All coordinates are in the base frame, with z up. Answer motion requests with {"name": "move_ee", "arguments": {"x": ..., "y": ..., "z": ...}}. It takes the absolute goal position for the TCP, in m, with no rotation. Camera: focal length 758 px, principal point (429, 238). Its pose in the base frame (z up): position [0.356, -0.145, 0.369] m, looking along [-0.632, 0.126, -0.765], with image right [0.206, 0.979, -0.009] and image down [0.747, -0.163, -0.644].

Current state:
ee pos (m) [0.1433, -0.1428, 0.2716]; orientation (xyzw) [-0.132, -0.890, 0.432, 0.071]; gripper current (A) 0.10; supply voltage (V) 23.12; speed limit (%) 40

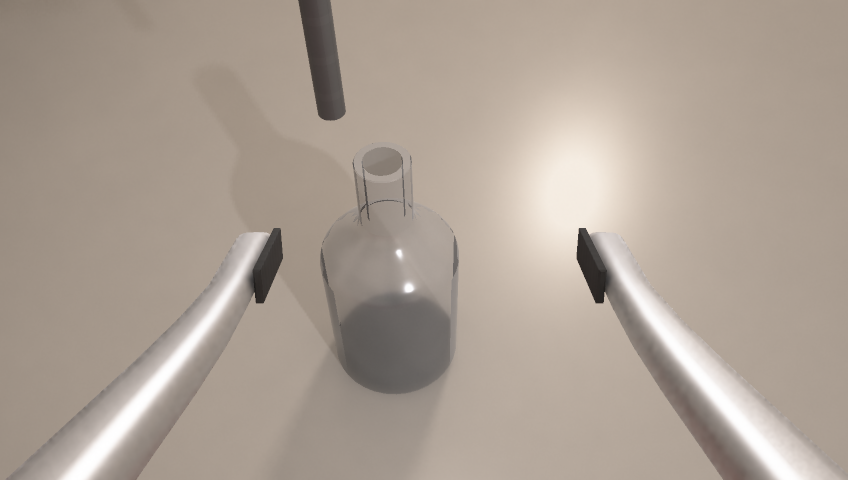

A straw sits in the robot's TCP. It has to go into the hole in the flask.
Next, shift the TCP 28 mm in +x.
{"name": "move_ee", "arguments": {"x": 0.1713, "y": -0.1428, "z": 0.2716}}
